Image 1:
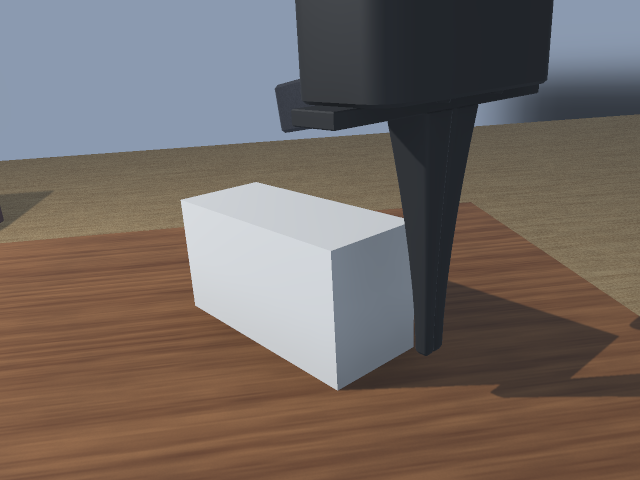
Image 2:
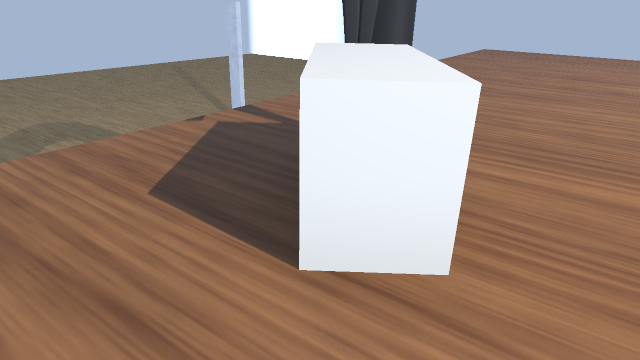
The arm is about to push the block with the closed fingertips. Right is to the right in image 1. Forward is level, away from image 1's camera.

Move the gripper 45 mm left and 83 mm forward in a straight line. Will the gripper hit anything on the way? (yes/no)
yes
